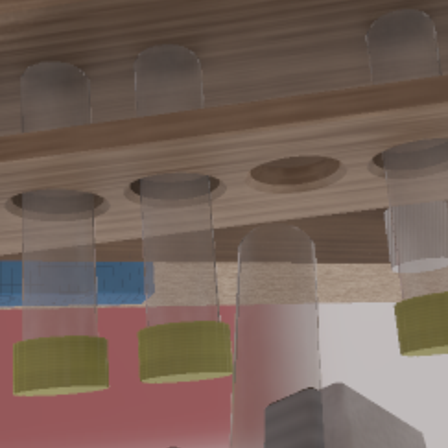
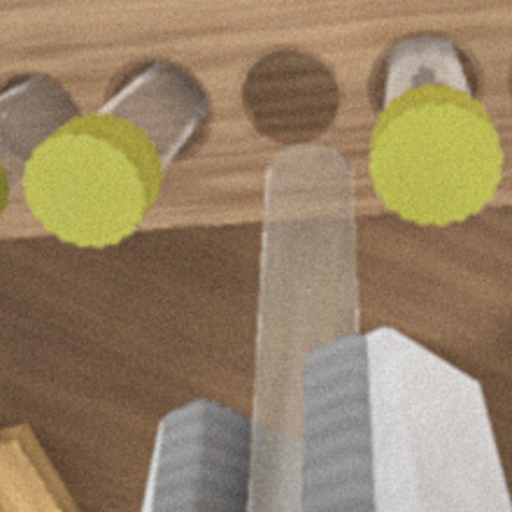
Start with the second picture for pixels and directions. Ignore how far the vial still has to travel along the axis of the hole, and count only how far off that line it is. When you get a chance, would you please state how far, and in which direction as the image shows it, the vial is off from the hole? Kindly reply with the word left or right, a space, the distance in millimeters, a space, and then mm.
right 6 mm
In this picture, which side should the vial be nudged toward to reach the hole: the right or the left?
It should be nudged toward the left.
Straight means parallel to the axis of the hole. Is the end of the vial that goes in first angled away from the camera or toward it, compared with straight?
toward
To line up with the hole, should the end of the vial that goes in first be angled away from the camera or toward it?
away
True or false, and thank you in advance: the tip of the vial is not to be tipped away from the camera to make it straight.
False
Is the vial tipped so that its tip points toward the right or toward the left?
Its tip points toward the left.
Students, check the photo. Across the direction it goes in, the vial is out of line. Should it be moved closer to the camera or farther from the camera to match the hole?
Closer
